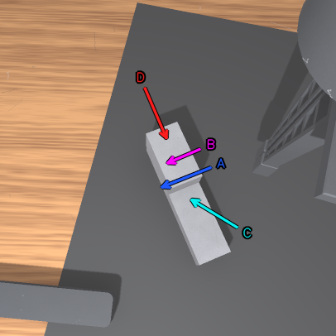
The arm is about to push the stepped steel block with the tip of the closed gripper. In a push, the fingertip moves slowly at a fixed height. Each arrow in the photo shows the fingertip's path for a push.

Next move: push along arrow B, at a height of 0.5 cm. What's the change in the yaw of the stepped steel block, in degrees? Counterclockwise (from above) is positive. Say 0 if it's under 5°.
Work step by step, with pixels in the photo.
The push goes from (199, 149) to (167, 162).
In the photo, it goes mostly left.
The center of mass is at (181, 185).
The push's line passes above the center of mass.
Pushing left, above the center of mass, turns it counterclockwise.
Answer: 22
